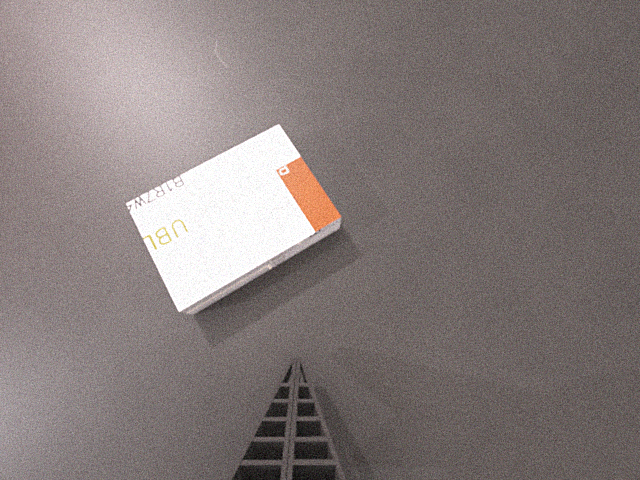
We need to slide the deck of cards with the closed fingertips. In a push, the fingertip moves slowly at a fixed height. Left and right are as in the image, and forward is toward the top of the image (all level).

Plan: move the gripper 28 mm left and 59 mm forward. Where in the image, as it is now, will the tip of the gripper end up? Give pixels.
[241, 230]

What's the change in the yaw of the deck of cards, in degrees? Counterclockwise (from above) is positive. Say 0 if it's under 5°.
0

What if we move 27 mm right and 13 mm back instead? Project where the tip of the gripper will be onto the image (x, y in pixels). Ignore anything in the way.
[361, 394]

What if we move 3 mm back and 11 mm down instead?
[298, 366]

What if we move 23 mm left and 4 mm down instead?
[244, 361]
